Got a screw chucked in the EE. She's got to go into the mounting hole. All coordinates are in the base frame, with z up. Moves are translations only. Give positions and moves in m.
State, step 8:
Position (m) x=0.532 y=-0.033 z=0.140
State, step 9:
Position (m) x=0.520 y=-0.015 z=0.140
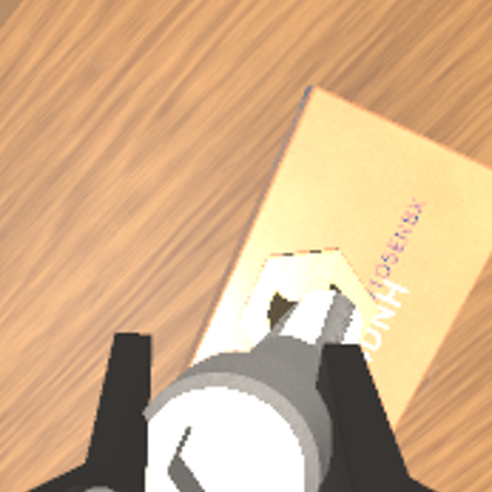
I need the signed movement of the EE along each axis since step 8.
x=-0.012 y=0.018 z=0.000

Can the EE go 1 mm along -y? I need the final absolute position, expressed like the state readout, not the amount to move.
x=0.520 y=-0.016 z=0.140
